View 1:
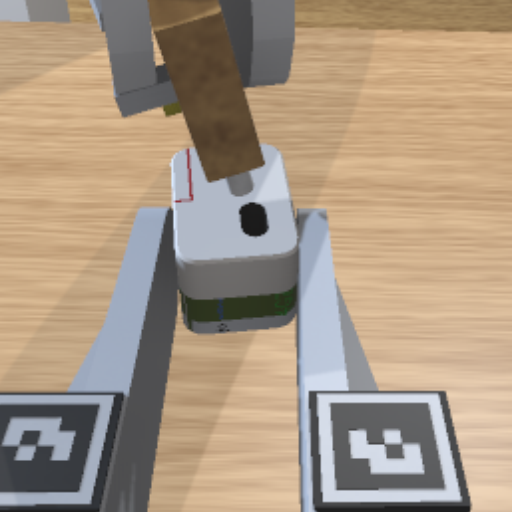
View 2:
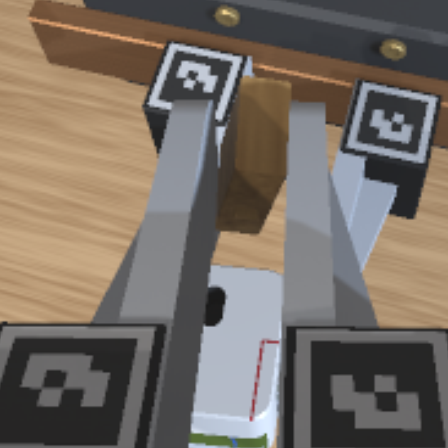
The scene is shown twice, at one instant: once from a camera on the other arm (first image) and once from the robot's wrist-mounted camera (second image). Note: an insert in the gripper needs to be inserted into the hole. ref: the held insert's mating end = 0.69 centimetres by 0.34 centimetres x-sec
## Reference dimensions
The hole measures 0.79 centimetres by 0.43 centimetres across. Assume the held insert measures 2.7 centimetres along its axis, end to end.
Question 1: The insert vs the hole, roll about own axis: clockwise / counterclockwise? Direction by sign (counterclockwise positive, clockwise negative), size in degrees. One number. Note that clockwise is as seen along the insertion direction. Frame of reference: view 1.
+5
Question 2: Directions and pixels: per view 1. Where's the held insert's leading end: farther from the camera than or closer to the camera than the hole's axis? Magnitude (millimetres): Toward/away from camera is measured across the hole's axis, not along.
Closer, 10.3 mm
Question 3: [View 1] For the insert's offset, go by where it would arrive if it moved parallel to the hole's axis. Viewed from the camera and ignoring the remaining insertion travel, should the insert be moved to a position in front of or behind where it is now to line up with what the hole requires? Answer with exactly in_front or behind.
behind
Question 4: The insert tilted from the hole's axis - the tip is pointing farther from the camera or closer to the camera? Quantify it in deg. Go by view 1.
Closer, 4 degrees
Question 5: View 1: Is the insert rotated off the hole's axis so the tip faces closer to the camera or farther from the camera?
Closer
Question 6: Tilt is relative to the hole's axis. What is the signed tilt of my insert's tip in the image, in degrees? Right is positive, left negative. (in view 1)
13°
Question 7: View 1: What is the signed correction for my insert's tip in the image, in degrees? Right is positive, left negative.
-13°
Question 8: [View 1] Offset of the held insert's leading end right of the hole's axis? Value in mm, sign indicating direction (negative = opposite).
-2.0
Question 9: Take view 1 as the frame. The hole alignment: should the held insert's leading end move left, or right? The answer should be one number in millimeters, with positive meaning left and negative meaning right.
-2.0
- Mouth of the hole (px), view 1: [253, 219]
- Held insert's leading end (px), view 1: [239, 181]
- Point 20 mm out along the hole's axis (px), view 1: [253, 119]
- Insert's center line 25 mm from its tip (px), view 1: [185, 11]
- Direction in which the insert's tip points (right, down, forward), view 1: [0.19, 0.72, 0.67]
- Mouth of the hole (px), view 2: [212, 306]
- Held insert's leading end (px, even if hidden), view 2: [232, 206]
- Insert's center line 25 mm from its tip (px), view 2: [261, 132]
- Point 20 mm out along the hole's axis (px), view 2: [203, 249]
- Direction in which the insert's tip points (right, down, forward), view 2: [-0.24, 0.49, 0.84]
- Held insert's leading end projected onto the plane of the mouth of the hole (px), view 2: [237, 257]
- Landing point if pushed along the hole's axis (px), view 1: [241, 267]
